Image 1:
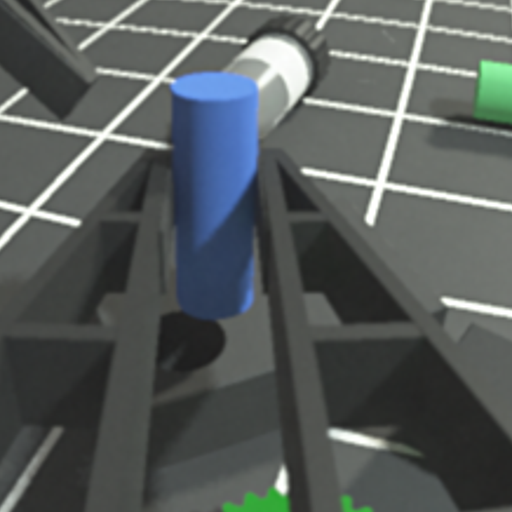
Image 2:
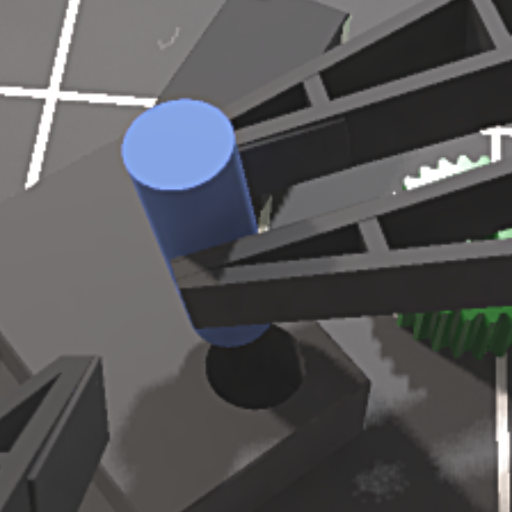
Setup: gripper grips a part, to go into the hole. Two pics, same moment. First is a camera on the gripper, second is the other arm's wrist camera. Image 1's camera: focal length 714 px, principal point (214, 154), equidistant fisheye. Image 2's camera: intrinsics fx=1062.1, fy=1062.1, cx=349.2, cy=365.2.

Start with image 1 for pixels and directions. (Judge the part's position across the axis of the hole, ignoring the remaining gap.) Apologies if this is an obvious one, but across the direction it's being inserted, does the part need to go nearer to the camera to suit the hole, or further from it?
nearer

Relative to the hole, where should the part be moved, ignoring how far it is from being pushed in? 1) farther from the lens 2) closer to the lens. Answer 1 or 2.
2

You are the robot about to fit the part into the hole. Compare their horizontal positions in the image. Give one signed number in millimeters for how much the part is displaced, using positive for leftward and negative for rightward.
-6.9 mm

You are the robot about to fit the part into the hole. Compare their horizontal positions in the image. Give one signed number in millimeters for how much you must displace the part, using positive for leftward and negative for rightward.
+6.9 mm

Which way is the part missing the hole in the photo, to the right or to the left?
It's missing it to the right.

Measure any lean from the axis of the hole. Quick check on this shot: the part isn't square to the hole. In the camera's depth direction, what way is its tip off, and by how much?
Toward the camera, 8°

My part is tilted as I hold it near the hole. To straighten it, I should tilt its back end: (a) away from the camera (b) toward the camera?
b

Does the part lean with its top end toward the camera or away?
away
